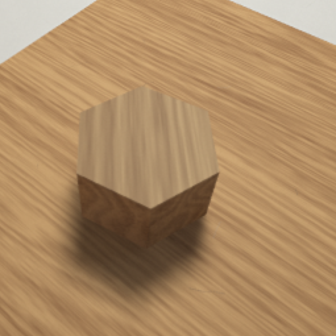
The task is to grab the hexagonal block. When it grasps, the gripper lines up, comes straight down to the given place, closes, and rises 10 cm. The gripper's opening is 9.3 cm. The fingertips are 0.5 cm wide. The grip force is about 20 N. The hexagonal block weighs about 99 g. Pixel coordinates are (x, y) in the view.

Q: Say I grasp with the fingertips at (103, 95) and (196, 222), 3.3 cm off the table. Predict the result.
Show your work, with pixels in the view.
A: Way in: clear.
The fingers overlap it by 0.8 cm from their tips.
Width at the pads: 6.7 cm
Once gripped, the pads press on it head-on.
Weight: about 99 g
Center of mass: (144, 164), 0.1 cm horizontally from the middle of where it's gripped
The pads can hold that.
Answer: It's held firmly, and lifts cleanly.
